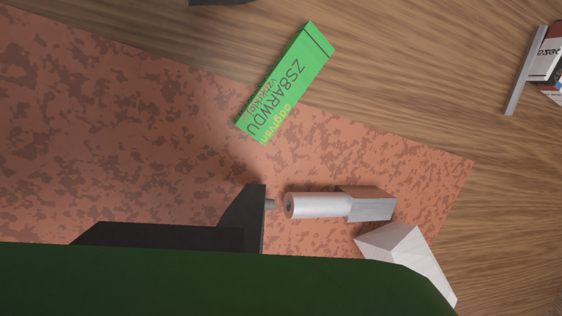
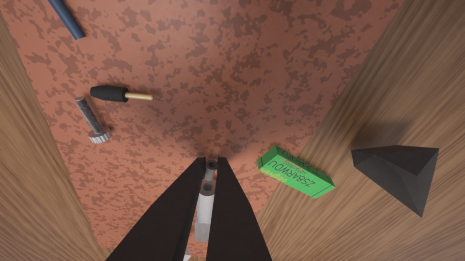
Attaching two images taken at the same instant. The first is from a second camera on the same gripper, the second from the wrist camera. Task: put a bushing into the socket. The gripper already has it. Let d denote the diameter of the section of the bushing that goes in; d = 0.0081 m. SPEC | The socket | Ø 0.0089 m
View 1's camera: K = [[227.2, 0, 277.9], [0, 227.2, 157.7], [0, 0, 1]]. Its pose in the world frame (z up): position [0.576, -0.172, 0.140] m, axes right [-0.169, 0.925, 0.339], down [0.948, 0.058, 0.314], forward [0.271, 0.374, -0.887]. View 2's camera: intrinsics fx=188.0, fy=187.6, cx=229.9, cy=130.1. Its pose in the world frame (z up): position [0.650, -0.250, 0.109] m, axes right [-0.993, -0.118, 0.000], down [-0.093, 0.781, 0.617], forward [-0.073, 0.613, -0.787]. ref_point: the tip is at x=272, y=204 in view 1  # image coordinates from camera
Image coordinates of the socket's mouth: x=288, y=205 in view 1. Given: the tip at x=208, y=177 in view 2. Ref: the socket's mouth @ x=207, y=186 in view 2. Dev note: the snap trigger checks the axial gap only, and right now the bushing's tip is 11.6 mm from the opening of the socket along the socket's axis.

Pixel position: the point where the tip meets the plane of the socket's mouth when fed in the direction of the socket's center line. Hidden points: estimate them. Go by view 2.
x=208, y=185
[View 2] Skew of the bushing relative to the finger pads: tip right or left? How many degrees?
left, 14°
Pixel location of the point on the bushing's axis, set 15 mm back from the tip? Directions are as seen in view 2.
x=211, y=166
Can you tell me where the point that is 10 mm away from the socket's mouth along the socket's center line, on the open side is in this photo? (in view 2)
x=208, y=180
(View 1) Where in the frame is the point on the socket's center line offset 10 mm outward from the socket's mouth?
x=275, y=205
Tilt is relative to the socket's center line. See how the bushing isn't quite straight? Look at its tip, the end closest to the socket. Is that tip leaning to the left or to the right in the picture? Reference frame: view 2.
Left
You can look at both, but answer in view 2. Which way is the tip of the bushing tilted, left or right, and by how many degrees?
Left, 7 degrees
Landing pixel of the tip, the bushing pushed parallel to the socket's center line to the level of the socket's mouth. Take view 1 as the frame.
x=287, y=204
